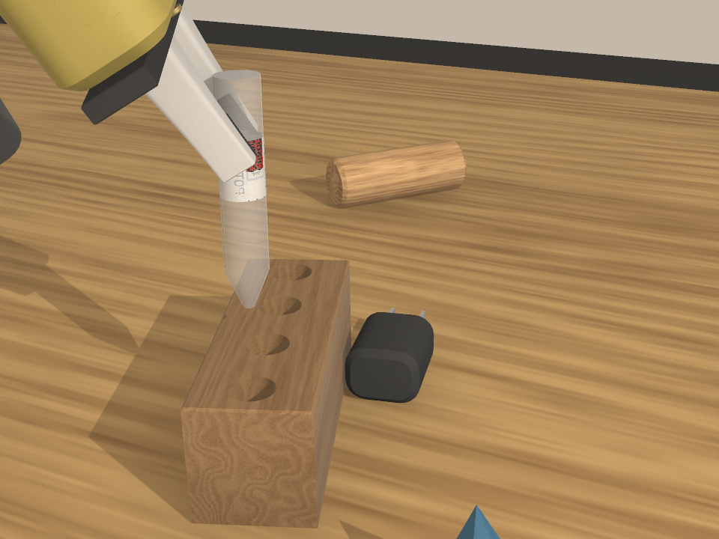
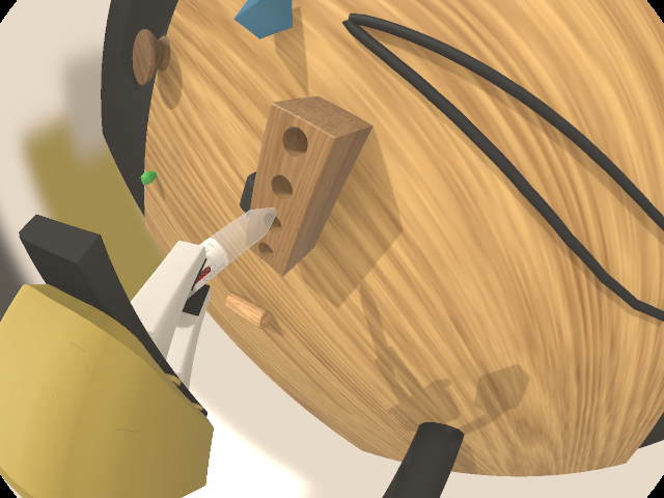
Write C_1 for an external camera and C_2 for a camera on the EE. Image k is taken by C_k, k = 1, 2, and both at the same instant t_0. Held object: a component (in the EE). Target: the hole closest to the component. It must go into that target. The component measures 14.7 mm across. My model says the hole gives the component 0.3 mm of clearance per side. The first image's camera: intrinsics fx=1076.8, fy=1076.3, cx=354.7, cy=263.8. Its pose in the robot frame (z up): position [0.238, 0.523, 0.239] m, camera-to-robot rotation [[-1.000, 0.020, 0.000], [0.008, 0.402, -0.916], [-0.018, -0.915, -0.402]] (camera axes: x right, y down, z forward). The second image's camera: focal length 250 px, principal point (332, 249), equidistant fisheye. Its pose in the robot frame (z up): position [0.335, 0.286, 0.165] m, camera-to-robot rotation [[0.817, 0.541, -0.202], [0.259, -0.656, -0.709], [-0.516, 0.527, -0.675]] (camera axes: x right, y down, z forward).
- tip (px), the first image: (249, 306)
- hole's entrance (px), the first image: (266, 344)
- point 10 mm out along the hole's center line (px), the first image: (265, 316)
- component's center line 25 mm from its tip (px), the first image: (245, 235)
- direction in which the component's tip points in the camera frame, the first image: [0.01, 0.93, 0.36]
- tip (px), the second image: (274, 210)
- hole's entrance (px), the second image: (281, 187)
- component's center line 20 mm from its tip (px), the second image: (247, 229)
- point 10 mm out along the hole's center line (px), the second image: (269, 194)
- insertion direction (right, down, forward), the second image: [0.52, -0.53, 0.68]
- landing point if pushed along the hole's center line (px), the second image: (287, 202)
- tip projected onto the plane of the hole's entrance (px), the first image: (250, 335)
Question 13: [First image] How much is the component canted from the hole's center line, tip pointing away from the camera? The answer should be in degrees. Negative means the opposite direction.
-3
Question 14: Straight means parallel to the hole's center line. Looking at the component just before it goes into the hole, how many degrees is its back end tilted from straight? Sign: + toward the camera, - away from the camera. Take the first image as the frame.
-3°
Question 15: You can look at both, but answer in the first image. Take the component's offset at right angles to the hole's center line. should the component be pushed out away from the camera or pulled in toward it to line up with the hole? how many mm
pulled in toward the camera, 7.0 mm
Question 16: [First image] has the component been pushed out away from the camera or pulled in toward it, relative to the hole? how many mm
pushed out away from the camera, 7.0 mm
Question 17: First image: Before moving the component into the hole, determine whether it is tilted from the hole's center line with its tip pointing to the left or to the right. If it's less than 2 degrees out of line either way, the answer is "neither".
neither
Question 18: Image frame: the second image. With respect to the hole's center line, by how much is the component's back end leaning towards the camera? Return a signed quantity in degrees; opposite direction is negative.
-2
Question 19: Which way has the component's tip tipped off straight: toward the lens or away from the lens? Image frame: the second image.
Toward the lens, by 2°.
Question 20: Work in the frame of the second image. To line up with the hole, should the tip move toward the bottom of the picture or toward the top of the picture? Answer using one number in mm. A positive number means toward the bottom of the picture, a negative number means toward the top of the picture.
-8.5
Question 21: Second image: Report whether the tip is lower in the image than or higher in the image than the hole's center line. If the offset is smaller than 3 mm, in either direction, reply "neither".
lower
